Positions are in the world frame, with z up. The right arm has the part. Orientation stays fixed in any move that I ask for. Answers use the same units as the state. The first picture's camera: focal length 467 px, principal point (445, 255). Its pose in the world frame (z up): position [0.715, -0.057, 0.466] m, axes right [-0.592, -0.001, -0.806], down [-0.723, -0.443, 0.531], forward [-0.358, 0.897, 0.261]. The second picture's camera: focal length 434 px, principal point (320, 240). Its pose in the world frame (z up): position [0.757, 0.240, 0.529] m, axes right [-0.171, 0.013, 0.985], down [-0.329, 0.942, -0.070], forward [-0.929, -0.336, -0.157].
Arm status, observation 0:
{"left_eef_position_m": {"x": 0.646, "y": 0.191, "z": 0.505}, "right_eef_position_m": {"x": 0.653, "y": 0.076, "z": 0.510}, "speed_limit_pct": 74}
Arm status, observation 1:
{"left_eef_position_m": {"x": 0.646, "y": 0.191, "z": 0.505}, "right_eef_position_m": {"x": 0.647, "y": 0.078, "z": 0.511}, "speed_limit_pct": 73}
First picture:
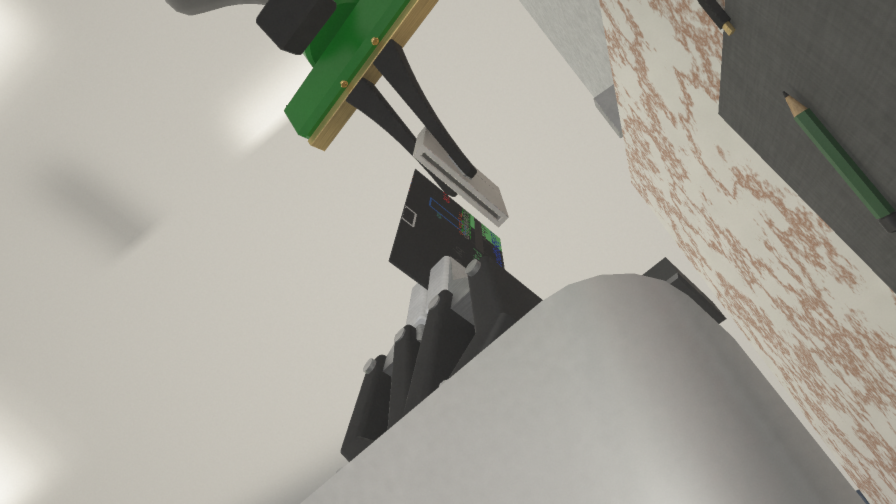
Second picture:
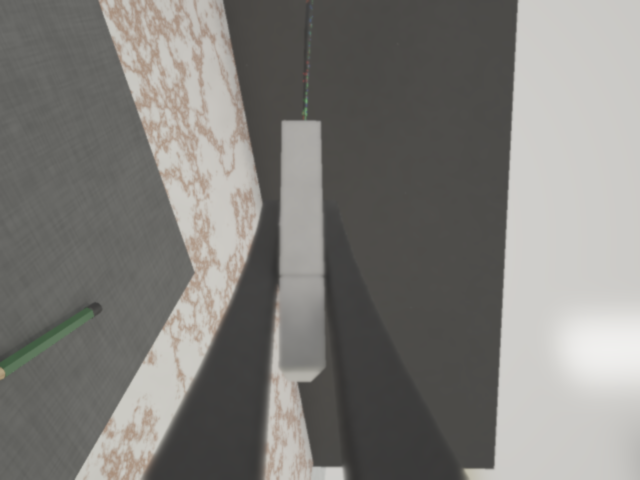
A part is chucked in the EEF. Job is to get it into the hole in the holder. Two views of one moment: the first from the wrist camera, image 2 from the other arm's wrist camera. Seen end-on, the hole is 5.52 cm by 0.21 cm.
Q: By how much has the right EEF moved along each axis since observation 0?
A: {"x": -0.006, "y": 0.002, "z": 0.001}
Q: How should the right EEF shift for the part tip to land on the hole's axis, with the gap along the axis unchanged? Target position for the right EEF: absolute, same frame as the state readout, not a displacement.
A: {"x": 0.645, "y": 0.078, "z": 0.509}
